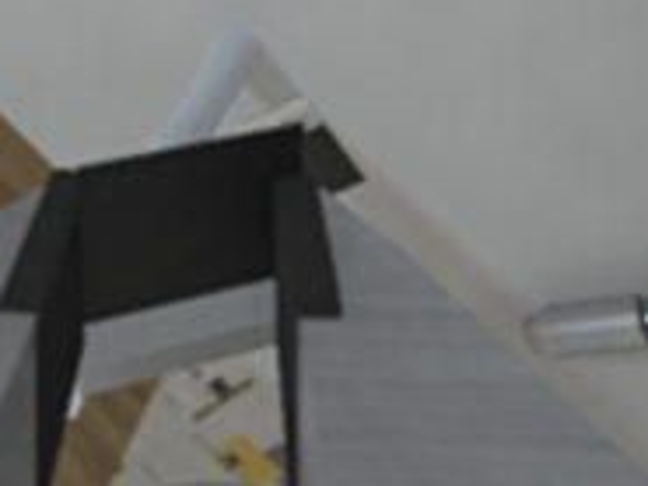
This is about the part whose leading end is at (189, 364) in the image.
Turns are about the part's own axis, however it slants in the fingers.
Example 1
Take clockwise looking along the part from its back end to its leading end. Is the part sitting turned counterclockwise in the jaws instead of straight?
Yes
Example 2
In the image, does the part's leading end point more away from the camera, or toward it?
Away
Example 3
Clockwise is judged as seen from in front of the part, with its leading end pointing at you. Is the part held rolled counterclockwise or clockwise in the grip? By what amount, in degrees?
21 deg clockwise
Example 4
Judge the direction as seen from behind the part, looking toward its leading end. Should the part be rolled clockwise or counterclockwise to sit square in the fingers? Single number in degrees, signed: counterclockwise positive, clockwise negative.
-21
